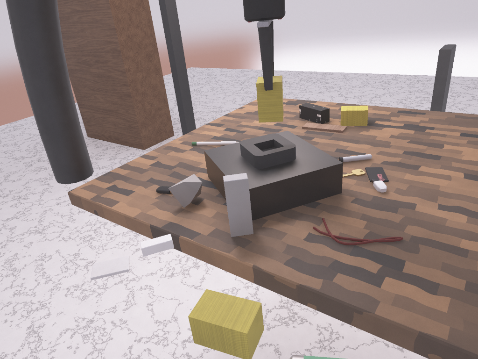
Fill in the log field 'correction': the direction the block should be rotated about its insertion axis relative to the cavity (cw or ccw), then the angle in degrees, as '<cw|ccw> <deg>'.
ccw 29.0
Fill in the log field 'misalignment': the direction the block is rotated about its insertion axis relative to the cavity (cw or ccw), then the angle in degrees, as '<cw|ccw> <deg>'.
cw 29.0
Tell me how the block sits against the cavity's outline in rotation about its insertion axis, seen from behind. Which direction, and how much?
Clockwise, 29.0 degrees
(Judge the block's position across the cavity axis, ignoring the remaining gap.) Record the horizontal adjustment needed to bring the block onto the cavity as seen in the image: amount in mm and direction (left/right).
7 mm left
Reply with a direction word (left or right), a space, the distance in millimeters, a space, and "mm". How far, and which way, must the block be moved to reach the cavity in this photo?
left 7 mm
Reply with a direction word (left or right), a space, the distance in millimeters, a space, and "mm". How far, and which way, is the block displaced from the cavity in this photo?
right 7 mm
